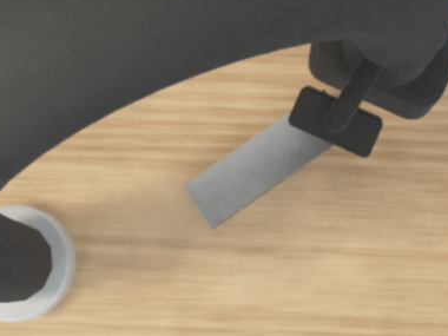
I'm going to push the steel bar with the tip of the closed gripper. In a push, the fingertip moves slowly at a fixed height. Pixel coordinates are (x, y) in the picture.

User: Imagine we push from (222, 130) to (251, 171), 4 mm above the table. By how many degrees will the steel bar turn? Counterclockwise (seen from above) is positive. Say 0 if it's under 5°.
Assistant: 24
